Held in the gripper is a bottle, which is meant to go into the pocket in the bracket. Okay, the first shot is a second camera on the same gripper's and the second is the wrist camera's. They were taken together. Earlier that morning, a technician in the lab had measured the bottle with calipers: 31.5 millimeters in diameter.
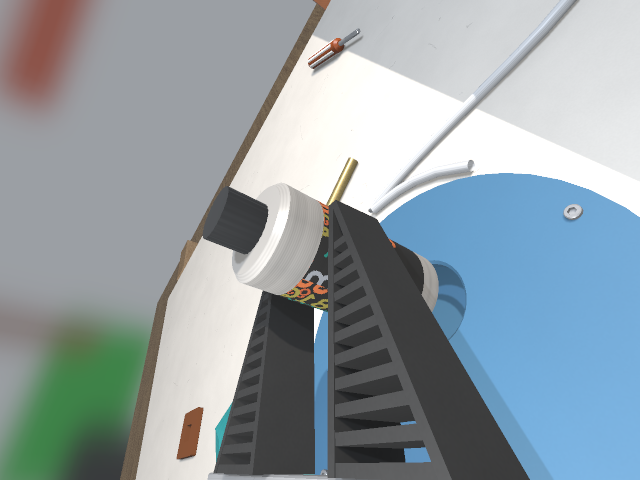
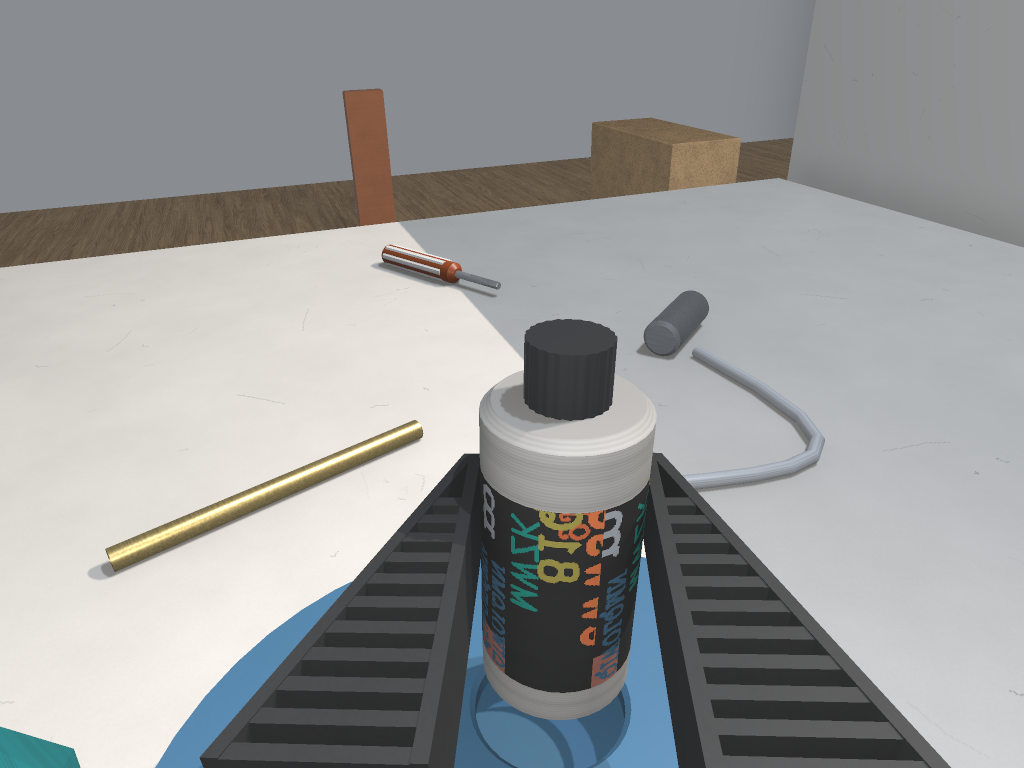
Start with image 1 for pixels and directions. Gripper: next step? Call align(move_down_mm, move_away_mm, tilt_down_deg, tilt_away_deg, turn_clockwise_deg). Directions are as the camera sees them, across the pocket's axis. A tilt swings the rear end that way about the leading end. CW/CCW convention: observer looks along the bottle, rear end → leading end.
align(0.5, 0.9, 2, 1, 0)
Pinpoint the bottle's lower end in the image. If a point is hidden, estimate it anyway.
[406, 294]
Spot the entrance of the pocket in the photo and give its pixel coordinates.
[425, 303]
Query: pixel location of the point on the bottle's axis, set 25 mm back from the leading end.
[358, 274]
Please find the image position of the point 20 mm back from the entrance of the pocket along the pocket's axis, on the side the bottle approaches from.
[390, 290]
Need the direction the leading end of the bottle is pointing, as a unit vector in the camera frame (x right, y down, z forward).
[0.79, 0.37, 0.49]
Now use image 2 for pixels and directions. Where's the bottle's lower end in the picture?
[554, 663]
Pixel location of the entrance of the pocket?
[549, 699]
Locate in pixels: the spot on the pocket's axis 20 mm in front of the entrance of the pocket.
[550, 637]
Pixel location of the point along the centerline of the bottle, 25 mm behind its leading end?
[559, 575]
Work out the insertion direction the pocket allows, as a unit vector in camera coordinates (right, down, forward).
[0.02, 0.88, 0.47]
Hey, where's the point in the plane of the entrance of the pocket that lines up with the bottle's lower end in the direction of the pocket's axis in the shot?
[554, 700]
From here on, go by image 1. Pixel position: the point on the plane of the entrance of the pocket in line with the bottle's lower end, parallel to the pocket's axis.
[427, 302]
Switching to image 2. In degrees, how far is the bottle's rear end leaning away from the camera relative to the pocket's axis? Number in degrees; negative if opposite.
1
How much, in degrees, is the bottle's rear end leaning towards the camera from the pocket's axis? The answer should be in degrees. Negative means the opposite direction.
-1
